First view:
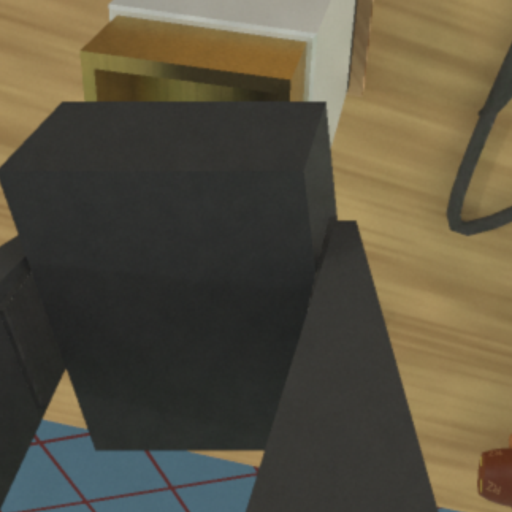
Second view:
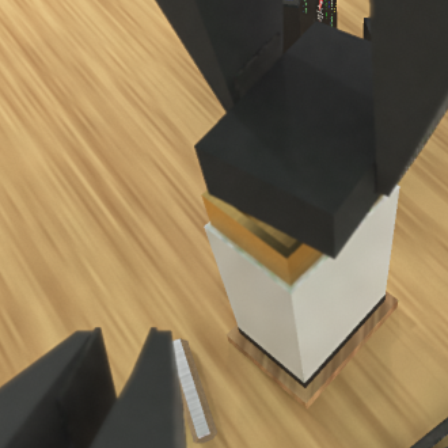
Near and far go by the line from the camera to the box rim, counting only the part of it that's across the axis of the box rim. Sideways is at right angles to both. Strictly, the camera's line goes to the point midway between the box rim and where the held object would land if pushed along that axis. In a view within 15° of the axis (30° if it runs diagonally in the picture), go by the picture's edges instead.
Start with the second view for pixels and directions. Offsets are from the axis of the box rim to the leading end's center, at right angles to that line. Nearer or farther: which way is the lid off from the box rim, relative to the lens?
Nearer
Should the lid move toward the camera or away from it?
away
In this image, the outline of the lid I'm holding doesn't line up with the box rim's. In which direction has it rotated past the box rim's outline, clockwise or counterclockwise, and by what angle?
Counterclockwise, 9°.
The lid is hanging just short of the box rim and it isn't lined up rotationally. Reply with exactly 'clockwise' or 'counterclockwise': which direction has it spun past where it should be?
counterclockwise
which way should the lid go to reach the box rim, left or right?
left
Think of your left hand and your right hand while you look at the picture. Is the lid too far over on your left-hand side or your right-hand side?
It's too far over on the right-hand side.
